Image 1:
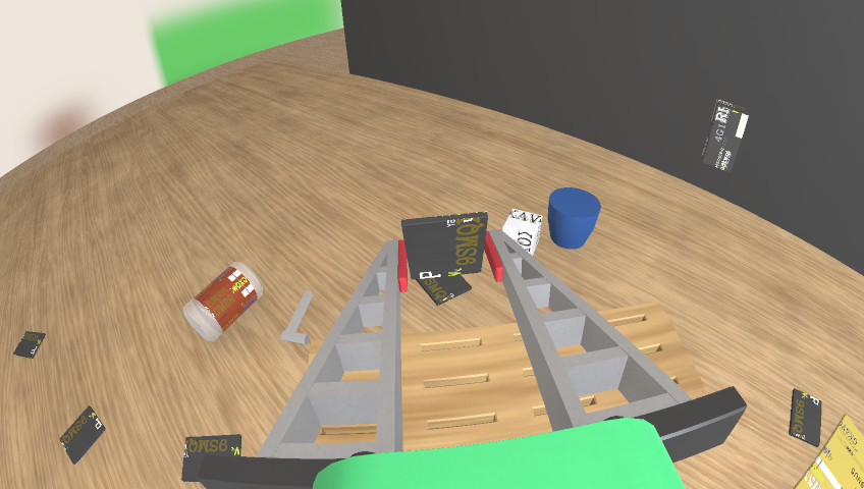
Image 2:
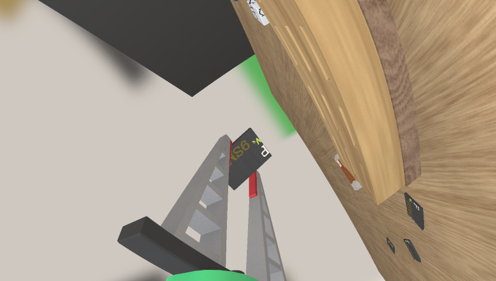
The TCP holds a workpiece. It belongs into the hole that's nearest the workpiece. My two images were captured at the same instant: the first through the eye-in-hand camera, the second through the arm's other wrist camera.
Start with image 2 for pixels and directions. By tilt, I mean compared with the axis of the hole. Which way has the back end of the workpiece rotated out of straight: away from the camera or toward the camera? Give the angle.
Toward the camera, 14°

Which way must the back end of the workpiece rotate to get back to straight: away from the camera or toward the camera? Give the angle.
Away from the camera, 14°

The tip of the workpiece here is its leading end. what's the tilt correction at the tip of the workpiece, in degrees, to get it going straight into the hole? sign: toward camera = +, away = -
+14°

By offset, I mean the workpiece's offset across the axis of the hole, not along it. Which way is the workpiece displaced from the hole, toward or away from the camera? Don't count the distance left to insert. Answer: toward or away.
away

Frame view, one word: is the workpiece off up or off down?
down

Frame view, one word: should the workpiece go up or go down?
up

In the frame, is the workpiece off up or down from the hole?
down

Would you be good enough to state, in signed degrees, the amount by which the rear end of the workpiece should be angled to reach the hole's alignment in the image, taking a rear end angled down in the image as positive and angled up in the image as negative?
-10°

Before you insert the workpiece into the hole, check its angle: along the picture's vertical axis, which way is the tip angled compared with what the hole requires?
Up

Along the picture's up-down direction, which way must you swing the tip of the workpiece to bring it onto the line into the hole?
Downward
